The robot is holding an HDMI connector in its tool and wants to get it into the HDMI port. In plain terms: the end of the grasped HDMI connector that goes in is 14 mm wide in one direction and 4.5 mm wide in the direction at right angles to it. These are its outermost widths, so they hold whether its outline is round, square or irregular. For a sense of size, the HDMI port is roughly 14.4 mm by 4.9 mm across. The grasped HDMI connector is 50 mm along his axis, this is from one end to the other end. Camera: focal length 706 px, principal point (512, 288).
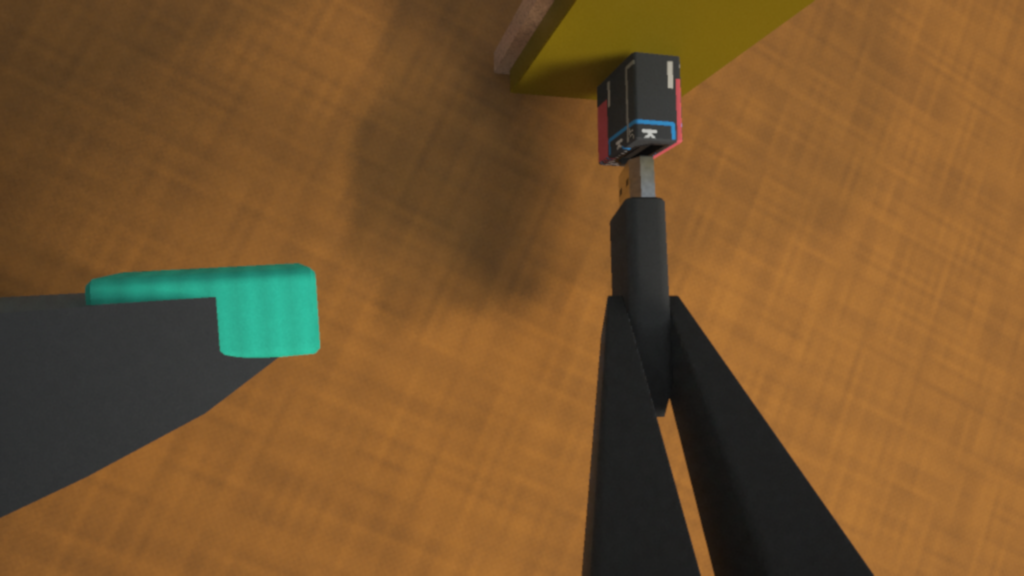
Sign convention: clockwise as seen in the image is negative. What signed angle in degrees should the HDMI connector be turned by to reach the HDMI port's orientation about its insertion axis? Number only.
-11

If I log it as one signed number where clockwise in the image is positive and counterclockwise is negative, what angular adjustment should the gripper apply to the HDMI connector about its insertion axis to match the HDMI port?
11°

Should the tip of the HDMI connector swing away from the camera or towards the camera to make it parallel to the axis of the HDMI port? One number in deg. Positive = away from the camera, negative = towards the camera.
-5

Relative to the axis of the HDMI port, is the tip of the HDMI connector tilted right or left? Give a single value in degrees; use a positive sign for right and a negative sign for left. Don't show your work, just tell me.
-1

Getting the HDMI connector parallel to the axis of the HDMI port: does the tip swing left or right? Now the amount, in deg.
1° right

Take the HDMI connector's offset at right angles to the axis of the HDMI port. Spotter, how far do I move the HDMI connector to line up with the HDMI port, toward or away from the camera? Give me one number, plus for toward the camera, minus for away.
+2.2 mm

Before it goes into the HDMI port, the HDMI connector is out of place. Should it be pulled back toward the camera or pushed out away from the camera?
Pulled back

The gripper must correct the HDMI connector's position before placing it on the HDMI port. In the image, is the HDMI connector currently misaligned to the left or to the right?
To the left

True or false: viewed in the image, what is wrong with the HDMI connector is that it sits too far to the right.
False
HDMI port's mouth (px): (638, 154)
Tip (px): (634, 167)
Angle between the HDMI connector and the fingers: 40°
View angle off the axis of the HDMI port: 75°
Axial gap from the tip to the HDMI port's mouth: 2.1 mm
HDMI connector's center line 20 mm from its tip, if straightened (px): (636, 264)
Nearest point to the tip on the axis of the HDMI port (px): (638, 164)
